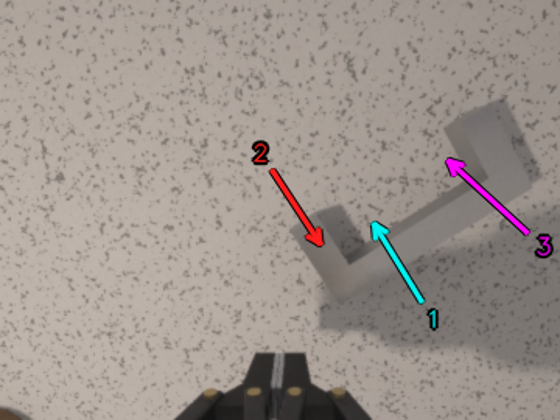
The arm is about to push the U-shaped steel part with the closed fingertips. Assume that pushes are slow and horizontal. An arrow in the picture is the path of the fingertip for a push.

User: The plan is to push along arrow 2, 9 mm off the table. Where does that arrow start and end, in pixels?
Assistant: From [272, 170] to [320, 243]

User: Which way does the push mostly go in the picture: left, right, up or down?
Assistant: down

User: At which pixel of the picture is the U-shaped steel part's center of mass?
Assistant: [410, 220]

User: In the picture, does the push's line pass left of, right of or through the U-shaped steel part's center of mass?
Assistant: Left of it

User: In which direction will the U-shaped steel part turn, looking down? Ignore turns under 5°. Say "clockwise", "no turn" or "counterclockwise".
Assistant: counterclockwise
